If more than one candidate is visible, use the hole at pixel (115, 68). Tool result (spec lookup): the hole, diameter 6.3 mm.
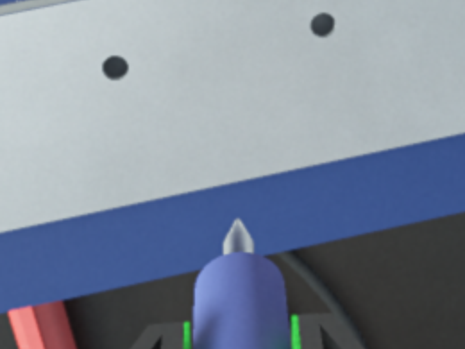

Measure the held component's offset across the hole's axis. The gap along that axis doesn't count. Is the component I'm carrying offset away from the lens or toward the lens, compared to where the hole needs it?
It's offset toward the lens.

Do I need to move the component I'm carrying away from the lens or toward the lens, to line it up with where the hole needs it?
I need to move it away from the lens.

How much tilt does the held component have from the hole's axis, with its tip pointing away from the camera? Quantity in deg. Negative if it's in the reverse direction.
-4.5

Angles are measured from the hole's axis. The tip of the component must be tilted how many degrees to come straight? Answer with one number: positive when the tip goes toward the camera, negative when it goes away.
-4.5°

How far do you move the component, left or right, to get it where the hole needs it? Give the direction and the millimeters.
25.4 mm left

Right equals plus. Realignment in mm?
-25.4 mm

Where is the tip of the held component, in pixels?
(237, 220)

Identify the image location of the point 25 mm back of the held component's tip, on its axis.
(241, 329)

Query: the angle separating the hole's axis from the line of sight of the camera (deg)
19.9 deg

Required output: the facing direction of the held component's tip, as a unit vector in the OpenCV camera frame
[-0.09, -0.34, 0.94]

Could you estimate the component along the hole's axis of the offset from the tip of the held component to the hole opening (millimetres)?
79.5 mm

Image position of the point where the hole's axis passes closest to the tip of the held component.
(67, 240)

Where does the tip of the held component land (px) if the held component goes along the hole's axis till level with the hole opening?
(225, 57)
